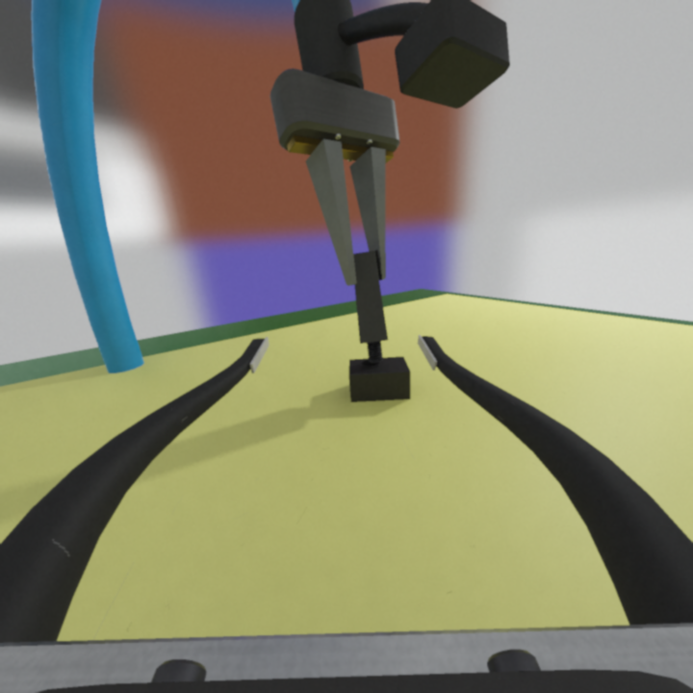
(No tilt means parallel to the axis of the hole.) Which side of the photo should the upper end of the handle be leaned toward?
The right.
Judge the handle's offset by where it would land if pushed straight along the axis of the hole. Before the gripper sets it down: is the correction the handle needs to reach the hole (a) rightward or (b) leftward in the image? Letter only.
b
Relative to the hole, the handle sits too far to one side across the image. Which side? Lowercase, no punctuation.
right
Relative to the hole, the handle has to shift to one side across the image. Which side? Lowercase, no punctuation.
left
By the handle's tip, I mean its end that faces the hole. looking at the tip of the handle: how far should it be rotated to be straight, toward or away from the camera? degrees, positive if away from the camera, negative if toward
+7°
